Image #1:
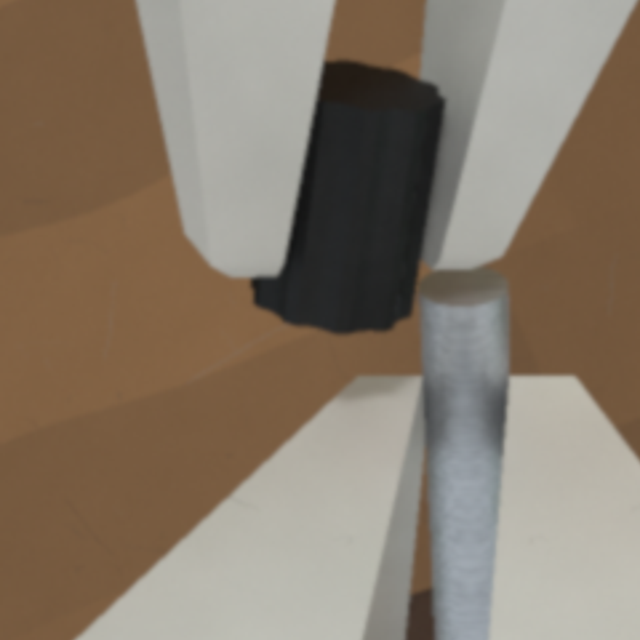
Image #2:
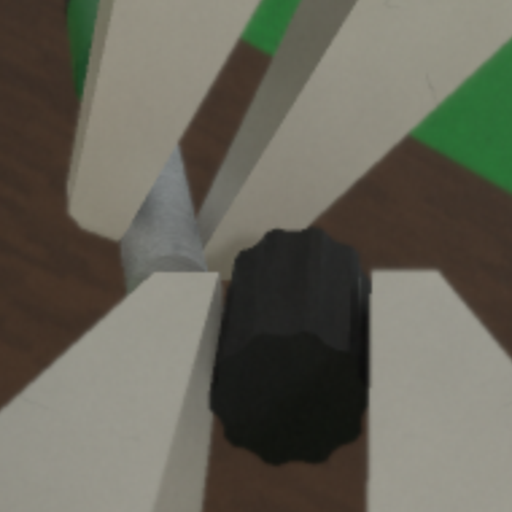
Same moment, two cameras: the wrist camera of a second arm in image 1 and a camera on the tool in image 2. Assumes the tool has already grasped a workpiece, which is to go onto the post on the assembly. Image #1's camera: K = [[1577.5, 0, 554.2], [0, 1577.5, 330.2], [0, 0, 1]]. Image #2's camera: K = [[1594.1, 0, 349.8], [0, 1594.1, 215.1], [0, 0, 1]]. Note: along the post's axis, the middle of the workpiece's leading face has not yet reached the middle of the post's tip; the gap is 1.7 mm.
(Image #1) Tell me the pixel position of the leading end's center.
(331, 299)
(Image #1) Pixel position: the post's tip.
(463, 285)
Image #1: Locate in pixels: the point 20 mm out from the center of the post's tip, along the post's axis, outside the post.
(457, 91)
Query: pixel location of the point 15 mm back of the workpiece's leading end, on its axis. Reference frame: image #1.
(352, 147)
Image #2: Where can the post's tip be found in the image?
(169, 292)
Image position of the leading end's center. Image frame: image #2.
(299, 290)
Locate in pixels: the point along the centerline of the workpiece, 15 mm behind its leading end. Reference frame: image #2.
(292, 366)
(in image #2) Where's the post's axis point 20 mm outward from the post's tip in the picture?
(188, 395)
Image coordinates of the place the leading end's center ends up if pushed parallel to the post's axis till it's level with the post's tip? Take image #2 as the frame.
(297, 282)
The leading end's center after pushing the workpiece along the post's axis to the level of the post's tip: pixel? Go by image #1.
(332, 315)
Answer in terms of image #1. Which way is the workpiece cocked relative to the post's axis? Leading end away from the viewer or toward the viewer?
toward
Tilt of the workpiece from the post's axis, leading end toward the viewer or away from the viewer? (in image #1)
toward
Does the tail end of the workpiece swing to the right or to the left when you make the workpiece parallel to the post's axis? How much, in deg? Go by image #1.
11 deg left
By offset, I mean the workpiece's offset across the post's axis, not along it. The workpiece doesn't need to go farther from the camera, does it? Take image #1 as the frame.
Yes, it does.
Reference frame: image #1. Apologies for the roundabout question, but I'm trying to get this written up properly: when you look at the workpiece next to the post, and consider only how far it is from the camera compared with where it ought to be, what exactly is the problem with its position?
It's too close to the camera
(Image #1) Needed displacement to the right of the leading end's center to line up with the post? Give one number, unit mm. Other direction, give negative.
13
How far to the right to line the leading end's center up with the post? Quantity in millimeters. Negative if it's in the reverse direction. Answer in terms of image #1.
13
